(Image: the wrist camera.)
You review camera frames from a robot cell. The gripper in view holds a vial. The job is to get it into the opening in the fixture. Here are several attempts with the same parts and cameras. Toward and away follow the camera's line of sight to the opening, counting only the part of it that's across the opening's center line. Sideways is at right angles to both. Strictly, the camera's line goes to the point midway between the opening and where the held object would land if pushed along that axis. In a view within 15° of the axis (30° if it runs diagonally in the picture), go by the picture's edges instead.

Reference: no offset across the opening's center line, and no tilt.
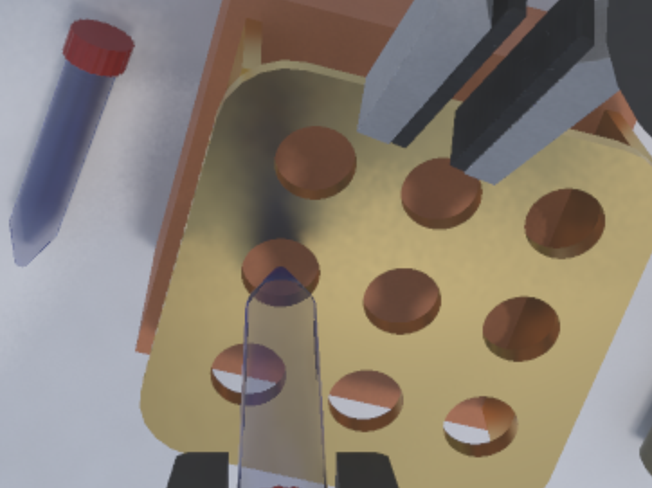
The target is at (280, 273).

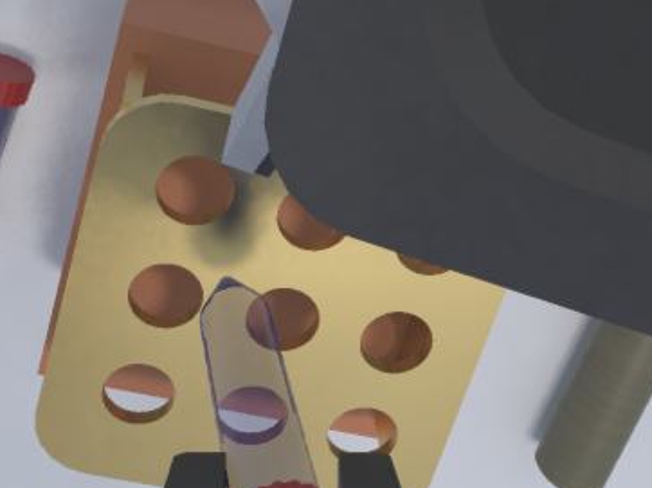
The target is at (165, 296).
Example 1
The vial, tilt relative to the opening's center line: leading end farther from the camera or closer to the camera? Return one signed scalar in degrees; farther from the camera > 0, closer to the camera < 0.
2
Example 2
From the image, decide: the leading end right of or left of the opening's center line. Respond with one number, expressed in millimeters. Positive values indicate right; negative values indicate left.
10
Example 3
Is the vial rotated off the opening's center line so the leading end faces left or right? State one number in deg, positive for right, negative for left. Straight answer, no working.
-7
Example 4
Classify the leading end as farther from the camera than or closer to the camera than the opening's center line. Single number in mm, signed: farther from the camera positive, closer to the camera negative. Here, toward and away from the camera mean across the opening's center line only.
-8
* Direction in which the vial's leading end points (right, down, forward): [-0.16, -0.30, 0.94]

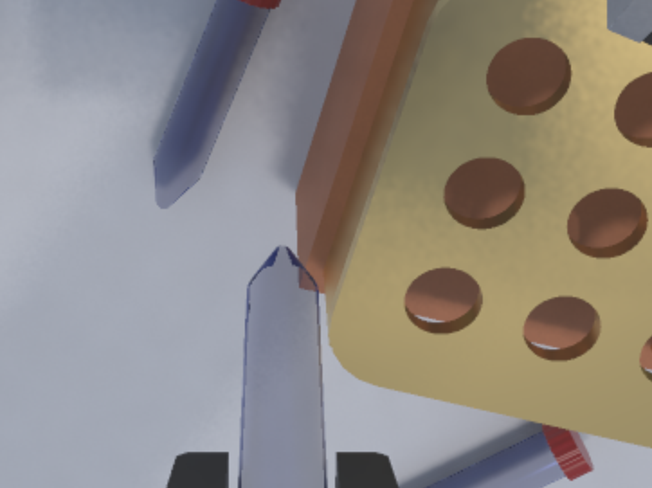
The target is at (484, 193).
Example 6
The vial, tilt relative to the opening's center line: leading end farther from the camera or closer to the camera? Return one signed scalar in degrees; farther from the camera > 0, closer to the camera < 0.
-6
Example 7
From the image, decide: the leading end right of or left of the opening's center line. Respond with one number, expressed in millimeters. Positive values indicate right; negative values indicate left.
-34
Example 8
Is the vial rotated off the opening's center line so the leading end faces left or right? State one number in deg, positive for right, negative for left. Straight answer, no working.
1
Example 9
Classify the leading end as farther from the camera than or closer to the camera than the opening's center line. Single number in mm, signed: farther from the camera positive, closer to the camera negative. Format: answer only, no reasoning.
4
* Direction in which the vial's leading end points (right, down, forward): [0.01, -0.43, 0.91]

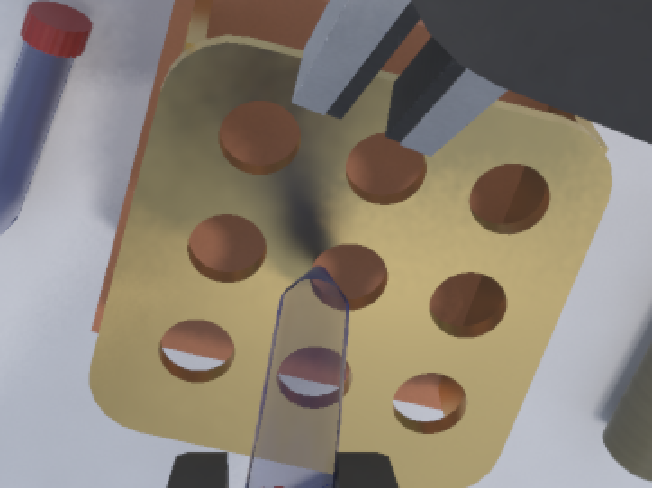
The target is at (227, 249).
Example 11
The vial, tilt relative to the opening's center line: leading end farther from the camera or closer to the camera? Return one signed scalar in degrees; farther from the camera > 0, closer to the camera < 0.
-1
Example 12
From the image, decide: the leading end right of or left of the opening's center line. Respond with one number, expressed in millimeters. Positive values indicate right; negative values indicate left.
15
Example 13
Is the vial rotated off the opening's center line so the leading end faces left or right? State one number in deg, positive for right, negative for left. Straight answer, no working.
7
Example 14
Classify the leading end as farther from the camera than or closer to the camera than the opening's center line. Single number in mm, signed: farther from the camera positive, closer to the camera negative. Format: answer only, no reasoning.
3
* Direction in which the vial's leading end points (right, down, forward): [0.11, -0.34, 0.93]

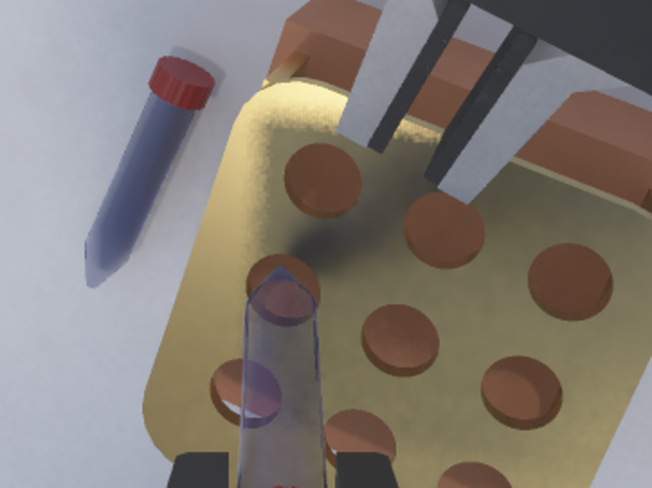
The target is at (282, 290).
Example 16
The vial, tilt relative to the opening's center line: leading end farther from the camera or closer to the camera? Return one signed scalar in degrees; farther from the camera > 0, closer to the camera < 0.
-2
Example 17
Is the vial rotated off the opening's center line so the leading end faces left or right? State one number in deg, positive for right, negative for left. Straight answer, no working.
-16
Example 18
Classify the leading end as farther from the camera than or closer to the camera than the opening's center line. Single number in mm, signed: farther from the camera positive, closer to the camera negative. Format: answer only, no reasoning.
-4
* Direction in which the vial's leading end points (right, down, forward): [0.00, -0.33, 0.94]

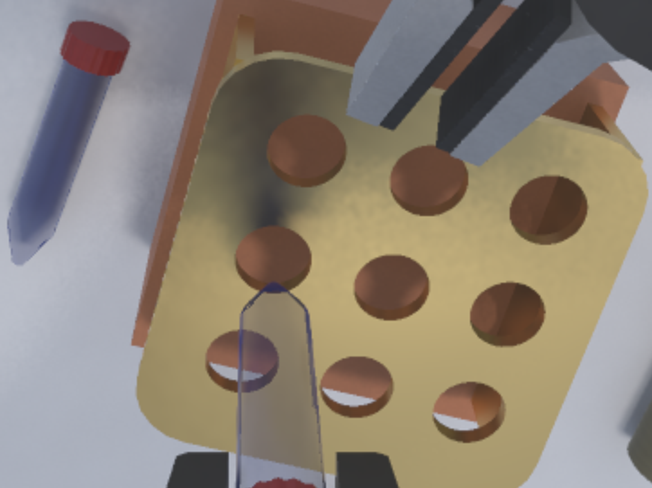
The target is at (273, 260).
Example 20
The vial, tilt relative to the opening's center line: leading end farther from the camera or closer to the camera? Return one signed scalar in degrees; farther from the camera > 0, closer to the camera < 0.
2
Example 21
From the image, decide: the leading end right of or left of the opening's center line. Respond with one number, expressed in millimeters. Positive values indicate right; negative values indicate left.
0
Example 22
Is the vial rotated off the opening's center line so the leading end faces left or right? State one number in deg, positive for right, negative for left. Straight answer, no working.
-1
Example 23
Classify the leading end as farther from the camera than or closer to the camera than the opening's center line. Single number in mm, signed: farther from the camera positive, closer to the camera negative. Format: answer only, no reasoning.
2
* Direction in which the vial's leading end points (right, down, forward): [-0.02, -0.27, 0.96]

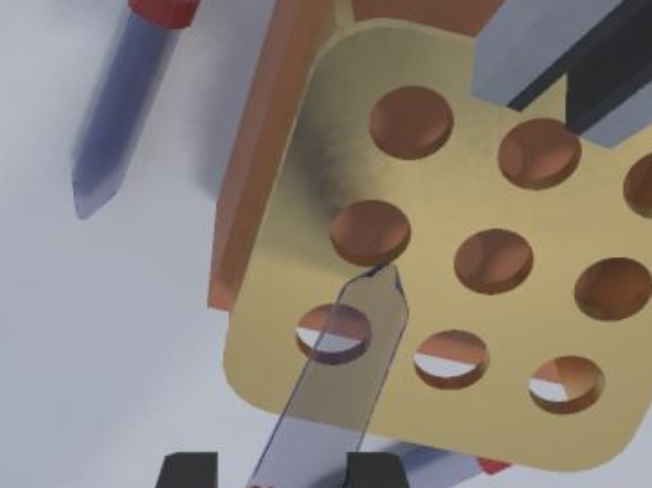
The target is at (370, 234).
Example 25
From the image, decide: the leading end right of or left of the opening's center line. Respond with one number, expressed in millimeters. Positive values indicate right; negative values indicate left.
2
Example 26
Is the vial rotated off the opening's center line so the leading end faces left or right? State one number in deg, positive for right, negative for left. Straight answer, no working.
20
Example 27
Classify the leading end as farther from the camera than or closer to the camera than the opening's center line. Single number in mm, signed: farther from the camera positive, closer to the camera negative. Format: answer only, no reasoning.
6
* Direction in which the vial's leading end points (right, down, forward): [0.34, -0.37, 0.86]

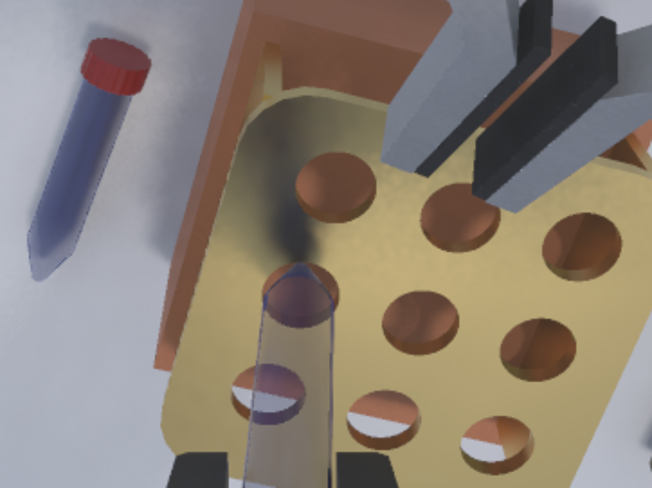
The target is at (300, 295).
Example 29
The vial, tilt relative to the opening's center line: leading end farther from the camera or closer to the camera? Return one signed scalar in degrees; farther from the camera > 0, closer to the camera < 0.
-1
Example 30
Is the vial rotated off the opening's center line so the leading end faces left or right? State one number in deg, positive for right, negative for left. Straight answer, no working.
3
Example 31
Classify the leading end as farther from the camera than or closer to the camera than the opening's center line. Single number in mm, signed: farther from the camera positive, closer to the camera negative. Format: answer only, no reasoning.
-6
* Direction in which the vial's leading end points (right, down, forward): [0.06, -0.35, 0.93]
